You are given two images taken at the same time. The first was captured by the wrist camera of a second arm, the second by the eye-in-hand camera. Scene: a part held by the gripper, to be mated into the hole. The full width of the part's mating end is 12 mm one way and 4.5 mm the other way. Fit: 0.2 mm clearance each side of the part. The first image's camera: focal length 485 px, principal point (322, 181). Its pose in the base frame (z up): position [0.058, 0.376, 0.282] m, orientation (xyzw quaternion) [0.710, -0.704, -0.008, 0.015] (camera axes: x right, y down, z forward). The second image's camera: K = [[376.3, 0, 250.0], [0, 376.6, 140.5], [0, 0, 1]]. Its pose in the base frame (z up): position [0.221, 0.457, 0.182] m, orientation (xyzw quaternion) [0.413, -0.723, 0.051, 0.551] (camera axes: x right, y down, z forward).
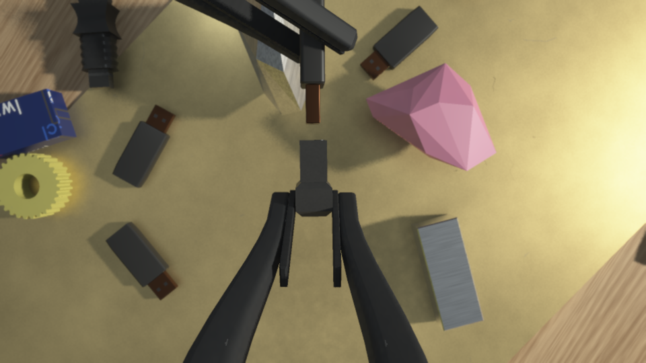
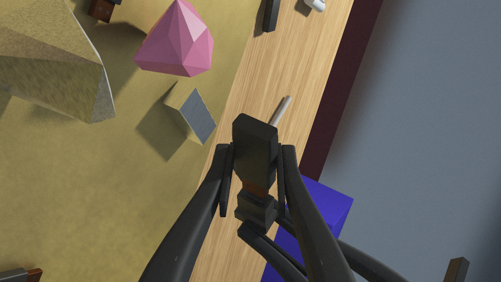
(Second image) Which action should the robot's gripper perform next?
It's lined up and straight, so guide it straight in.
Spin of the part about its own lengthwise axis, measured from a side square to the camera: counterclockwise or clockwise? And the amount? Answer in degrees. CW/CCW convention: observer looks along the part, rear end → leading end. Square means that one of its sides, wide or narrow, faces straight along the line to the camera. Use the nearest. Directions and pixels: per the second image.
clockwise, 31°
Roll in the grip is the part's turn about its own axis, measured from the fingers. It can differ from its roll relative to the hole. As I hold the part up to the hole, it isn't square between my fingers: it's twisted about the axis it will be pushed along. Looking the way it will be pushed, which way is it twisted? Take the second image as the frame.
Clockwise
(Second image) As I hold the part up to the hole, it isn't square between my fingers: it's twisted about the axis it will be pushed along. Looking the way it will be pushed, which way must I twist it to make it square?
Counterclockwise
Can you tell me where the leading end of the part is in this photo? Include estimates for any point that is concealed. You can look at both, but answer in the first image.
(312, 123)
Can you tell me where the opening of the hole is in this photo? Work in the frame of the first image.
(312, 140)
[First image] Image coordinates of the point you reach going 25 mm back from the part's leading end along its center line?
(311, 45)
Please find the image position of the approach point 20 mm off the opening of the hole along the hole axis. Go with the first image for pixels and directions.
(312, 77)
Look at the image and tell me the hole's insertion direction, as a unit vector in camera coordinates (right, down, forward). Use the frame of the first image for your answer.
[0.01, 1.00, 0.09]
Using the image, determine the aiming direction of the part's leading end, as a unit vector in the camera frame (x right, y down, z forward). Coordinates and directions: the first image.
[0.01, 1.00, 0.09]
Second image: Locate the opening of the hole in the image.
(255, 196)
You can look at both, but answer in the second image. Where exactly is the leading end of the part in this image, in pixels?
(255, 190)
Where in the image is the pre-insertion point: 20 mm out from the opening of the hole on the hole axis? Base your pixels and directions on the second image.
(255, 173)
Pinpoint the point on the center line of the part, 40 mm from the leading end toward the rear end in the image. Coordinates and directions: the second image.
(254, 137)
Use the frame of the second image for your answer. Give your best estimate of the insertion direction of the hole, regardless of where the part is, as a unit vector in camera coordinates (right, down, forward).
[0.02, 0.62, 0.78]
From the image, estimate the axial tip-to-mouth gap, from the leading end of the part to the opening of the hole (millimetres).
5.3 mm
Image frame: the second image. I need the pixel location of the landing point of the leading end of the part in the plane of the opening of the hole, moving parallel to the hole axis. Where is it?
(255, 196)
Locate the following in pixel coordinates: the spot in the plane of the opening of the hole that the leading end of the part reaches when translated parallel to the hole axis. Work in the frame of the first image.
(312, 140)
